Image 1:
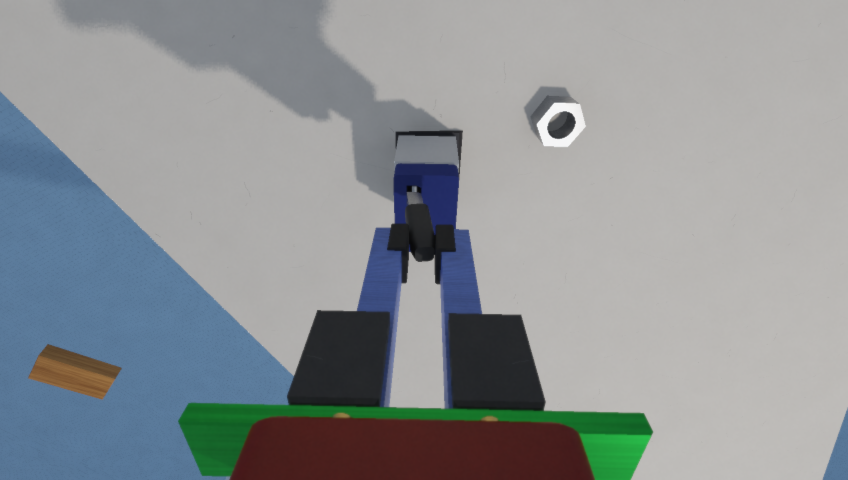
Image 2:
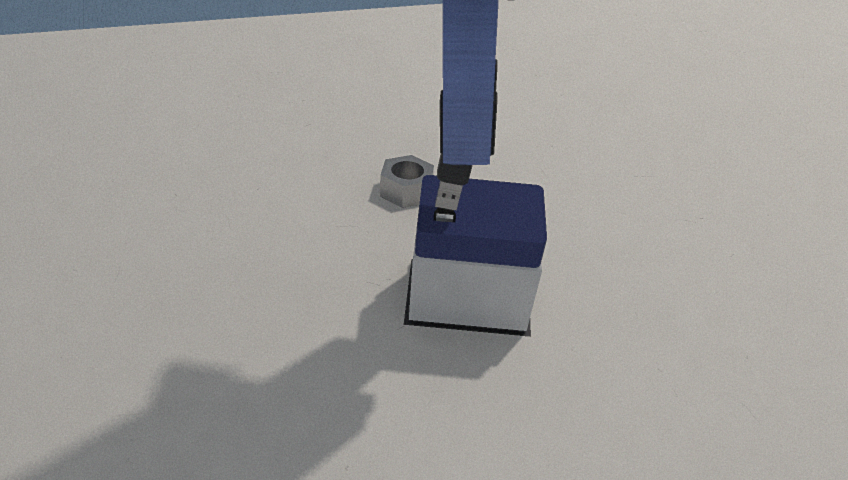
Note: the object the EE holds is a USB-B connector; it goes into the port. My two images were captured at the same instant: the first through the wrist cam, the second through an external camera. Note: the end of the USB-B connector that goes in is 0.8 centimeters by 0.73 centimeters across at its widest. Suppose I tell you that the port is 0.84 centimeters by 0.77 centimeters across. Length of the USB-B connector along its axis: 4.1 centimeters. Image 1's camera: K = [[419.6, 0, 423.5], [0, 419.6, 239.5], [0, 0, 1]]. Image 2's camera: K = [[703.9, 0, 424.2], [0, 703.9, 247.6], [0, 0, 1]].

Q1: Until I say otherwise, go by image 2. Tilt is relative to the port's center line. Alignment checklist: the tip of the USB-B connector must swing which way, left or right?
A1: right
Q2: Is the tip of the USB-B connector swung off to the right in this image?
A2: No.
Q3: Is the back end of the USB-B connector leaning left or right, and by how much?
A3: Right, 6°
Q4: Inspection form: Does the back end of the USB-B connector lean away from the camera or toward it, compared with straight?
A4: The back end leans 9° away from the camera.
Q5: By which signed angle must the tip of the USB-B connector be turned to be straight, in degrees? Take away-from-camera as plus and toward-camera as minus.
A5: +9°
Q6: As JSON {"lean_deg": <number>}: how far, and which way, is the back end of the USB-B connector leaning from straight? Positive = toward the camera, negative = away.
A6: {"lean_deg": -9}
